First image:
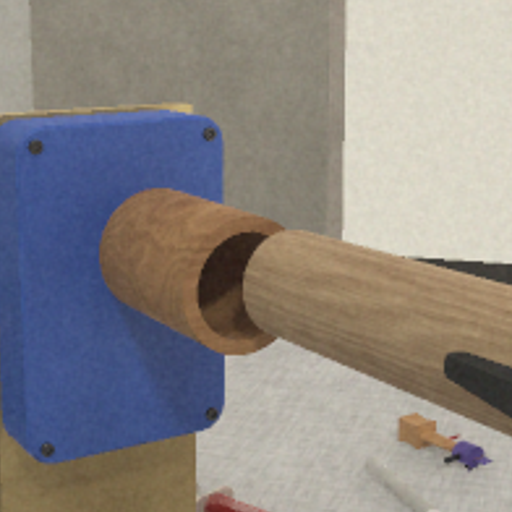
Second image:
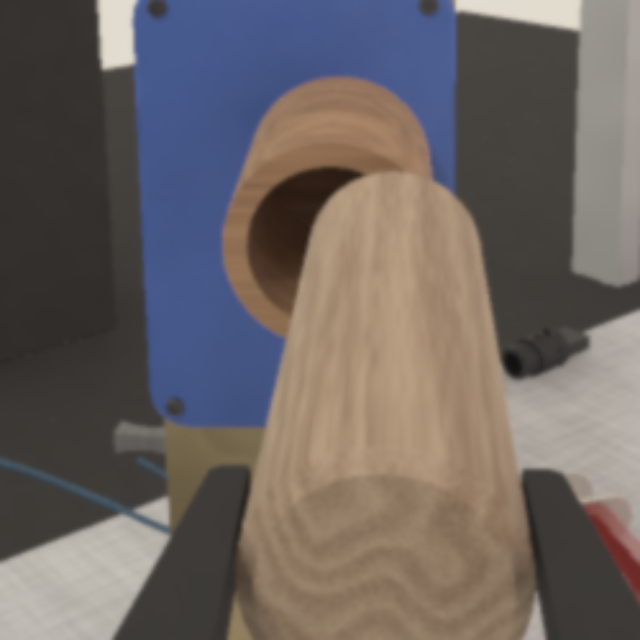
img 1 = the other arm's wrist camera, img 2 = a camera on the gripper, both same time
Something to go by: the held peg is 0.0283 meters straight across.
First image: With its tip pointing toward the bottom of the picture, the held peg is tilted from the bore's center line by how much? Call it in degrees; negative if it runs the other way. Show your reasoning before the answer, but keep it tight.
Tip at x=285, y=281
50 mm back along its center line: x=404, y=322
If it were straight, that would be at x=407, y=328
The difference has a component of 4.3 px toward the top of the picture
At about 4.45 px/mm, that's 4.3 / 4.45 = 1.0 mm
Its back end leans asin(1.0 / 50) = 1° that way, so its tip points toward the bottom of the picture
=> 1
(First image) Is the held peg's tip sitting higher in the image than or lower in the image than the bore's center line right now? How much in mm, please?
Higher, 5.0 mm
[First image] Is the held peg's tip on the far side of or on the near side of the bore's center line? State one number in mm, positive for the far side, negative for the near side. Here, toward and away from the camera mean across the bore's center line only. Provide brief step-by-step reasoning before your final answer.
The first image: tip at x=285, y=281, bore at x=245, y=286
The second image: tip at x=394, y=250, bore at x=330, y=247
Let g be the gap along the axis, d the offset away from the first image's camera, and s the offset downward in the first image
s ≈ -5.0 mm
In the first image it looks 9.2 mm out along the axis: 0.56 g + 0.83 d + 0.01 s = 9.2
In the second image it looks 10.6 mm across the axis (right is positive): 0.95 d - 0.33 s = 10.6
Solving: g = 2.6 mm, d = 9.4 mm
=> 9.4
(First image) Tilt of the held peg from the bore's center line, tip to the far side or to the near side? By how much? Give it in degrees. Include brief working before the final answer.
Tip at x=285, y=281
50 mm back along its center line: x=404, y=322
If it were straight, that would be at x=407, y=328
The difference has a component of 5.0 px to the near side
At about 3.35 px/mm, that's 5.0 / 3.35 = 1.5 mm
Its back end leans asin(1.5 / 50) = 2° that way, so its tip points to the far side
=> Far side, 2°
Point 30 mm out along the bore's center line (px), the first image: x=311, y=313
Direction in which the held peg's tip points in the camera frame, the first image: [-0.50, -0.14, 0.86]
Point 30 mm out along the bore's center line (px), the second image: x=323, y=316
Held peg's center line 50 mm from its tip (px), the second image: x=390, y=370
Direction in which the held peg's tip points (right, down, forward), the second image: [0.08, -0.20, 0.98]
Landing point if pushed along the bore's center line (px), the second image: x=394, y=246
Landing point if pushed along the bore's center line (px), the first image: x=280, y=279
